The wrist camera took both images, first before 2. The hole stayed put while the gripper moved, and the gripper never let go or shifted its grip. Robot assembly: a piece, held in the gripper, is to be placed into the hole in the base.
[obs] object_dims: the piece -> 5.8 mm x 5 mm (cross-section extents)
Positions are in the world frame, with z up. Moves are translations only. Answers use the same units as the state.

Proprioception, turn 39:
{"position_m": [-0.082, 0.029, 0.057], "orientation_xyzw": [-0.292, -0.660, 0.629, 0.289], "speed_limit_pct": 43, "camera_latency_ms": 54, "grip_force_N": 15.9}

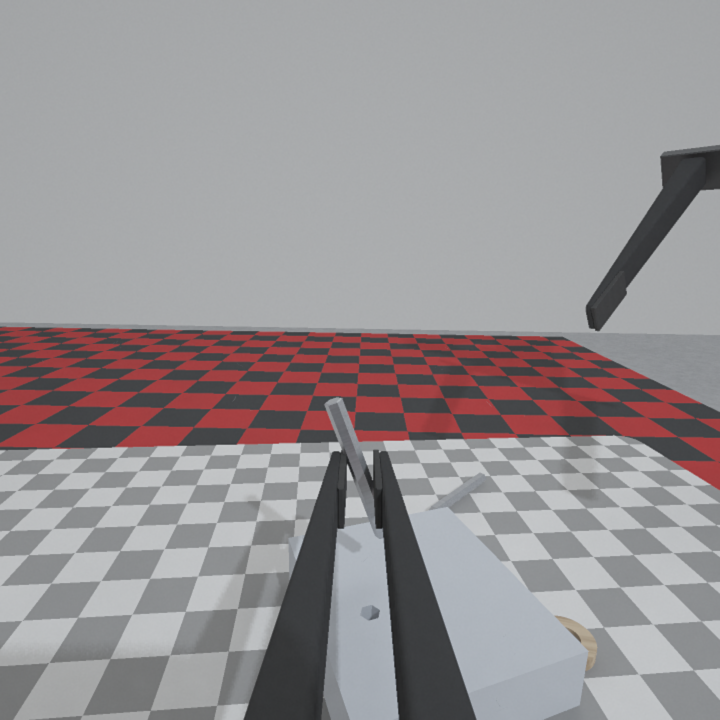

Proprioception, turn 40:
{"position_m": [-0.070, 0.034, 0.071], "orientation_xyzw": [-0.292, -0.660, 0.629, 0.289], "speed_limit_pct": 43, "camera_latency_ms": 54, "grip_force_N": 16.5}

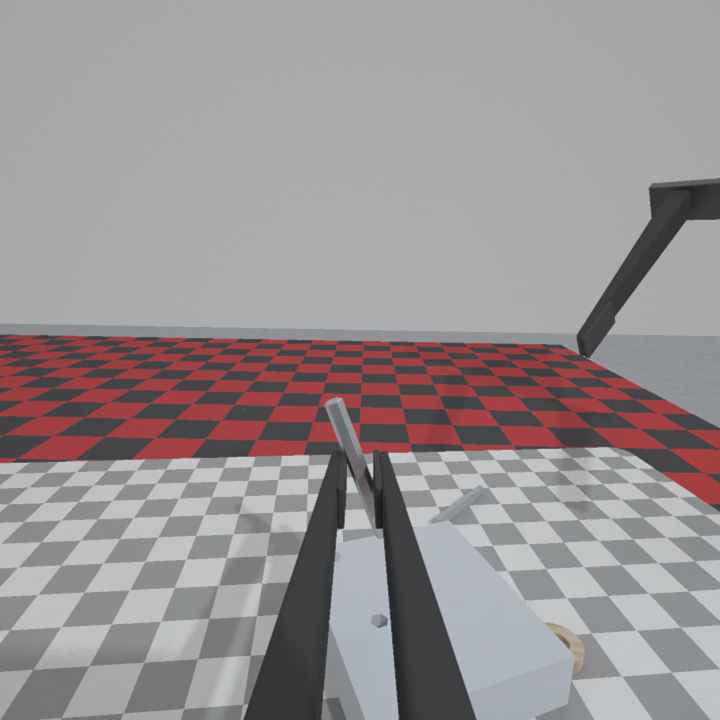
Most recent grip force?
16.5 N
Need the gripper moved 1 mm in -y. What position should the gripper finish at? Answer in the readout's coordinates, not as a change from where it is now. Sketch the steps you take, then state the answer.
Now at [-0.070, 0.034, 0.071]
Move by [0.000, -0.001, 0.000]
x: -0.070 + 0.000 = -0.070
y: 0.034 - 0.001 = 0.033
z: 0.071 + 0.000 = 0.071
Answer: [-0.070, 0.033, 0.071]
